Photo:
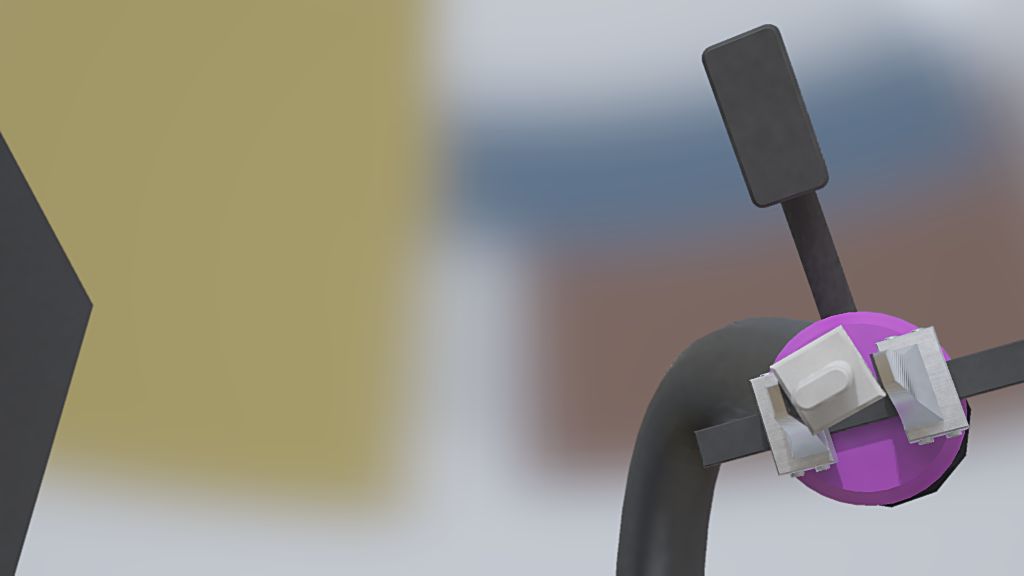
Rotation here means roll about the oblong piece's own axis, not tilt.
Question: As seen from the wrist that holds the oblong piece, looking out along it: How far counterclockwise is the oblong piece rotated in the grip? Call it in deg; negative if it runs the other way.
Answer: -14
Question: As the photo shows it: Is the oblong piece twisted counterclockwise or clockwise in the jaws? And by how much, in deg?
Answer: counterclockwise, 14°
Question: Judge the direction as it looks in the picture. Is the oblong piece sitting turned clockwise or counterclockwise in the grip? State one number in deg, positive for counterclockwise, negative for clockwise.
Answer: 14
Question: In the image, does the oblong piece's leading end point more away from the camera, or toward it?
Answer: toward
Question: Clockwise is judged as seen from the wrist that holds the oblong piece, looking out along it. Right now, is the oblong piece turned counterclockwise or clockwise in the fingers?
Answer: clockwise
